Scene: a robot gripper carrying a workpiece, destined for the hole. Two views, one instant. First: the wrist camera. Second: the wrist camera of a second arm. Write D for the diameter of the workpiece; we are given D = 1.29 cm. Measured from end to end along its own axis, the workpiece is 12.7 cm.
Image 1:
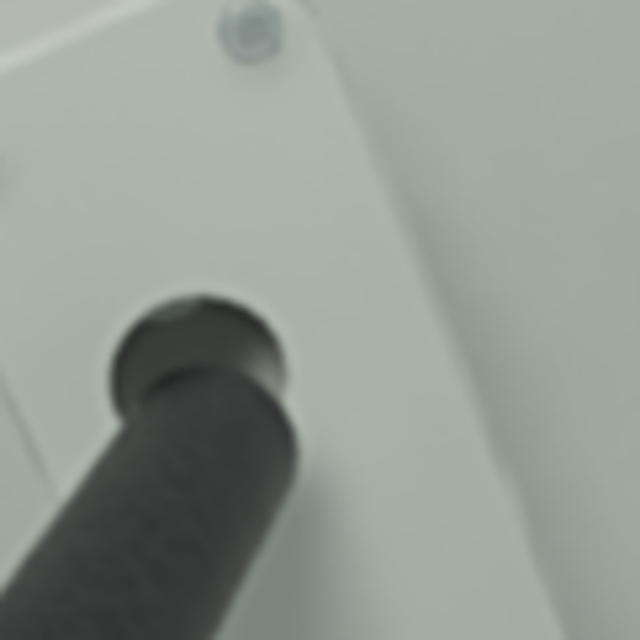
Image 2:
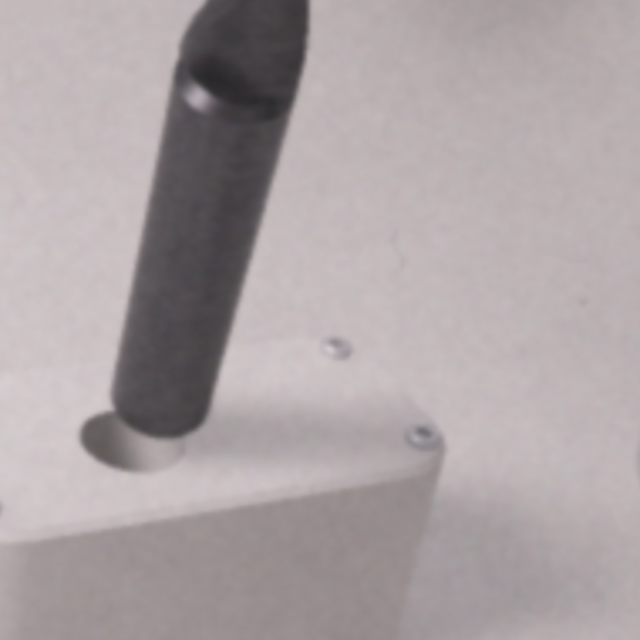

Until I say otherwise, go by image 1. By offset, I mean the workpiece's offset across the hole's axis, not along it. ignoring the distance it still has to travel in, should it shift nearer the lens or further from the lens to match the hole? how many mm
nearer the lens, 2.8 mm
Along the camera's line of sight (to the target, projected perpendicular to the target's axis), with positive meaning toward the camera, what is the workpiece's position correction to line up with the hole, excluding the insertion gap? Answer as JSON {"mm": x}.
{"mm": 2.8}
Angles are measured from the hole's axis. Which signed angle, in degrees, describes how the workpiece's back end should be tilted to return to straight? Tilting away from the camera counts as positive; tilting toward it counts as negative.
+7°
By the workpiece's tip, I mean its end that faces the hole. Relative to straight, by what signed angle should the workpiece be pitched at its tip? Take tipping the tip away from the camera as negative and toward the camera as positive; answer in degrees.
+7°
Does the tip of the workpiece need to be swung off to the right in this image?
No.
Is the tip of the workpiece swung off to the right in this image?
Yes.
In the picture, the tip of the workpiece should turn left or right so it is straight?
left
